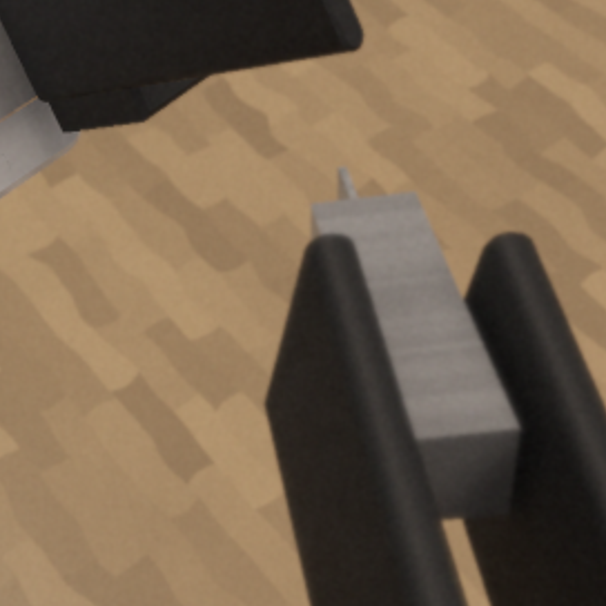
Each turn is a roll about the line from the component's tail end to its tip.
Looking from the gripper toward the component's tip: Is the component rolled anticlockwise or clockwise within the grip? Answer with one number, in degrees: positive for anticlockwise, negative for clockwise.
9

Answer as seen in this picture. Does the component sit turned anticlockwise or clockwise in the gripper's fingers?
anticlockwise
